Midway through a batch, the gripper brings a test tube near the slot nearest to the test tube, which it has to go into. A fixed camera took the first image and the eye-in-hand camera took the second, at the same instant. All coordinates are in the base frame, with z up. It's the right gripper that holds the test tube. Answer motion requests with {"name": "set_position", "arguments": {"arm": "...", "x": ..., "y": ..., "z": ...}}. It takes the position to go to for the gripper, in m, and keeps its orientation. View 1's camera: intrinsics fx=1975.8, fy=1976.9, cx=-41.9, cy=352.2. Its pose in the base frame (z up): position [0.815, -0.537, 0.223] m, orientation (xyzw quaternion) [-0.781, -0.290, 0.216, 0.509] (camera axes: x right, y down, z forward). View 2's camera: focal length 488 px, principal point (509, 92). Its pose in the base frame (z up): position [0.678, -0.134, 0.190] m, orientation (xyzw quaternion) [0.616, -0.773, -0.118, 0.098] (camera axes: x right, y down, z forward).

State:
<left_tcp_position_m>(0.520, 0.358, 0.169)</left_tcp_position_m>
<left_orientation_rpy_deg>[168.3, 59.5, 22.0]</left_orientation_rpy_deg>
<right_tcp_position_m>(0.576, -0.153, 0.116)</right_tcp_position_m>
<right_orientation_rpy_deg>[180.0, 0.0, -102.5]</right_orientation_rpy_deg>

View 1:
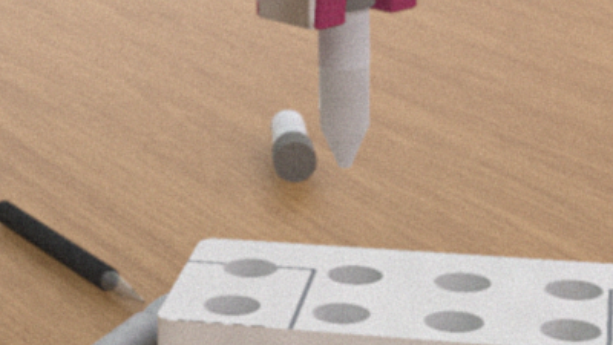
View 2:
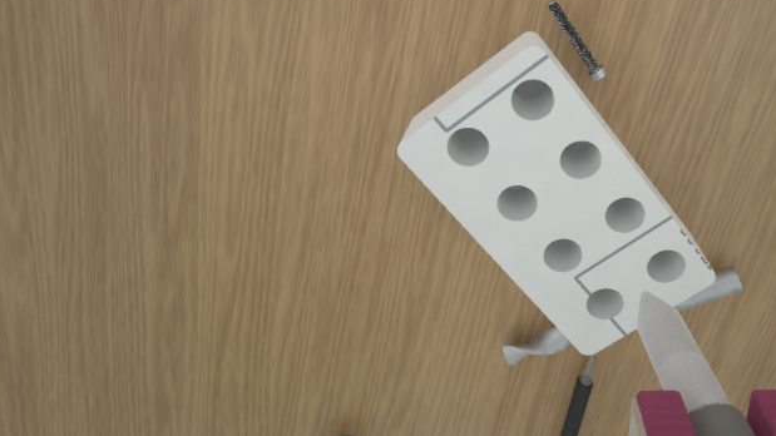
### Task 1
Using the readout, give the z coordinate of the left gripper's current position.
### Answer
0.169
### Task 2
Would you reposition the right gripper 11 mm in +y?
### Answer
{"name": "set_position", "arguments": {"arm": "right", "x": 0.576, "y": -0.142, "z": 0.116}}
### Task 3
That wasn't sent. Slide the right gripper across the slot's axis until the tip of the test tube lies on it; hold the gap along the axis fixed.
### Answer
{"name": "set_position", "arguments": {"arm": "right", "x": 0.578, "y": -0.156, "z": 0.116}}
